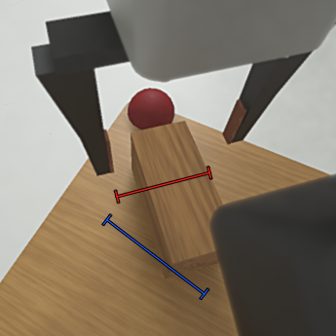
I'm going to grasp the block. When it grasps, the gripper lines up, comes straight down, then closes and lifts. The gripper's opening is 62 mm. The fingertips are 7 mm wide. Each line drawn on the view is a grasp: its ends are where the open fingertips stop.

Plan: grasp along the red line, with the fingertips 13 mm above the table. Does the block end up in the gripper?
Yes.
